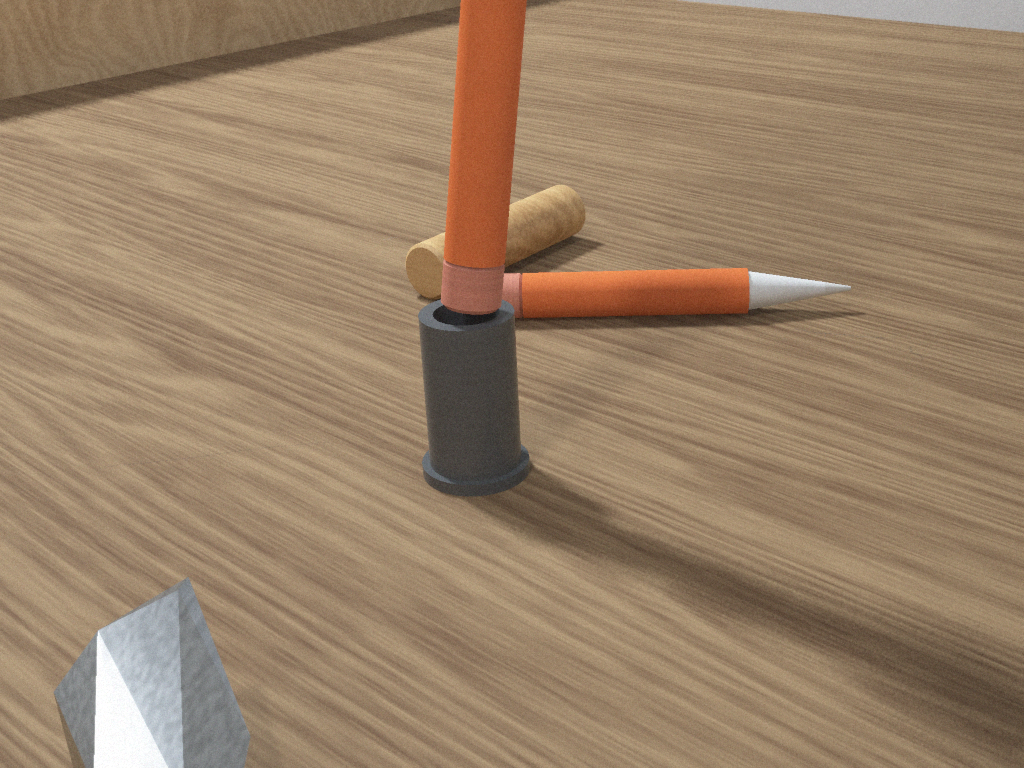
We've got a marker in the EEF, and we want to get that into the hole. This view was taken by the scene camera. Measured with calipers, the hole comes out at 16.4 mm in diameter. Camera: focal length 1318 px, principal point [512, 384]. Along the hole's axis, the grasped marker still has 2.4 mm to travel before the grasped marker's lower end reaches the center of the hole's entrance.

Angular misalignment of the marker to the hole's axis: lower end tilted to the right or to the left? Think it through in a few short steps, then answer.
Lower end at [470, 306]
50 mm back along its center line: [486, 96]
If it were straight, that would be at [457, 100]
The difference has a component of 29.1 px to the right
At about 4.41 px/mm, that's 29.1 / 4.41 = 6.6 mm
Its upper end leans asin(6.6 / 50) = 8° that way, so its lower end points to the left
Final answer: Left
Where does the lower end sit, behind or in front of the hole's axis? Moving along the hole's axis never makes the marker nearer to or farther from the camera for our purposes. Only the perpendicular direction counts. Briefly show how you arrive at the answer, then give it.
Lower end at [470, 306], hole at [466, 312]
Gap along the axis ≈ 2.4 mm
Pushed straight in, it lands at [471, 316]
Its miss has a component of 3.7 px toward the viewer
Scale that way ≈ 1.52 px/mm
Offset = 3.7 / 1.52 = 2.4 mm
Final answer: In front
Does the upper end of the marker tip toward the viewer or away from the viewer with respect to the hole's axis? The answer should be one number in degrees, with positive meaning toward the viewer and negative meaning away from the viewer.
-5
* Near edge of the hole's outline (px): [467, 325]
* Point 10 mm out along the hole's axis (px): [463, 274]
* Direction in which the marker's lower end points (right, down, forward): [-0.08, 0.94, 0.33]
